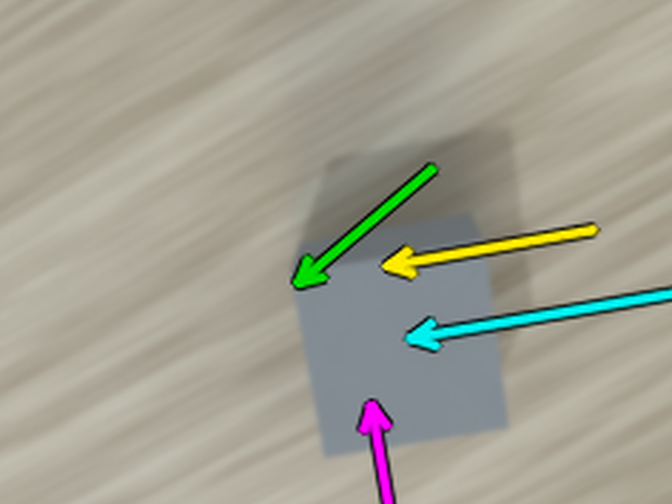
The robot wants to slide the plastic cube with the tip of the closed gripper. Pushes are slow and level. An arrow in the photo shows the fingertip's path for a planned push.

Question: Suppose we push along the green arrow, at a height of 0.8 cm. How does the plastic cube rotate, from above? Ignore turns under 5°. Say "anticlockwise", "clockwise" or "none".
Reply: anticlockwise
